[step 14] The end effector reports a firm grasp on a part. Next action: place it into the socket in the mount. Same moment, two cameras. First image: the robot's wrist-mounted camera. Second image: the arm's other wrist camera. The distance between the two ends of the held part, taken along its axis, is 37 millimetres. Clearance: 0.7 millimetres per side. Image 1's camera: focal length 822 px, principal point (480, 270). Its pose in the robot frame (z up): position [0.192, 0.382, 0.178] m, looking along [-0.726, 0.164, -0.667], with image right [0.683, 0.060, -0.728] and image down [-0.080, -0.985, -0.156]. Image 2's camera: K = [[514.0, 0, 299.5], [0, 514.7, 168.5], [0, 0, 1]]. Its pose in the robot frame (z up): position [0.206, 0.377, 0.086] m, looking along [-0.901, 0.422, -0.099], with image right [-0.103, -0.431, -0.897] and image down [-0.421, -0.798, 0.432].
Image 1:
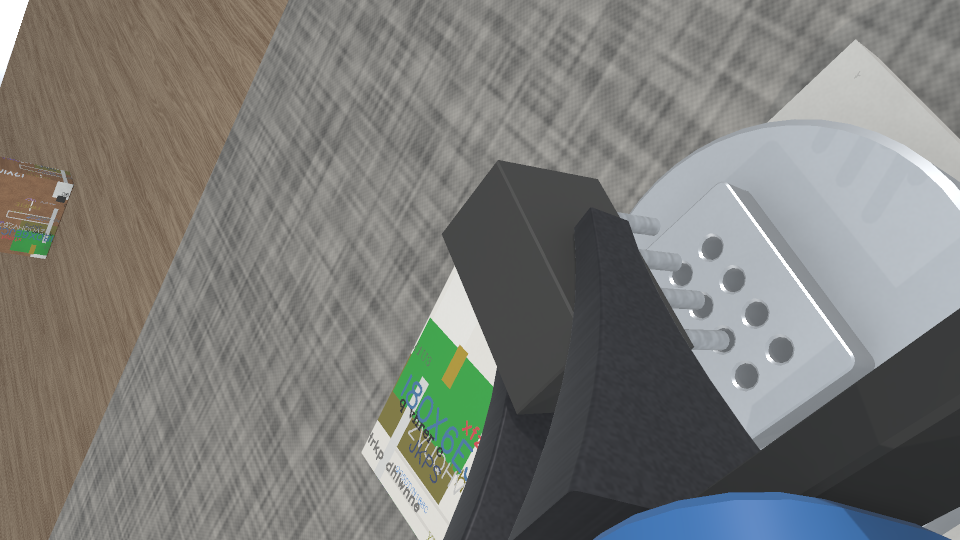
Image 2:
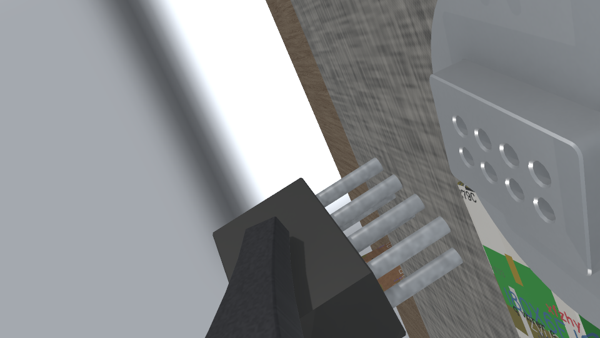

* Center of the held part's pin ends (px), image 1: (670, 295)
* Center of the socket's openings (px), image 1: (727, 309)
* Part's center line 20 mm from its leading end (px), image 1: (587, 289)
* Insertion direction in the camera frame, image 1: [0.73, 0.16, 0.67]
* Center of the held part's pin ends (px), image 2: (414, 205)
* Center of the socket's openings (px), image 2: (498, 164)
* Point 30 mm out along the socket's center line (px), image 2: (361, 233)
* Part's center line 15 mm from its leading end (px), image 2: (348, 248)
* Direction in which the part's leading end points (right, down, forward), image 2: [0.85, -0.53, 0.06]
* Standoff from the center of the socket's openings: 18 mm
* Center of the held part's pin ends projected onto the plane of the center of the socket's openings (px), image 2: (497, 164)
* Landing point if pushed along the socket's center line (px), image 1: (727, 308)
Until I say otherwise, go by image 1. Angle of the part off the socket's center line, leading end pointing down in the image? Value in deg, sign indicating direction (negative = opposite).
-5.8
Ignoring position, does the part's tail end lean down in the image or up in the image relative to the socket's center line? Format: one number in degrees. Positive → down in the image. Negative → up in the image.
5.8
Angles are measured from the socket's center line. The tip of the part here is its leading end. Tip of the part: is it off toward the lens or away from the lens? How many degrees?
Toward the lens, 3.4°
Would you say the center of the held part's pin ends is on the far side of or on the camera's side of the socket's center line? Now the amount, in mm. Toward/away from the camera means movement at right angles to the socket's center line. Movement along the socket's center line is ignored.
0 mm
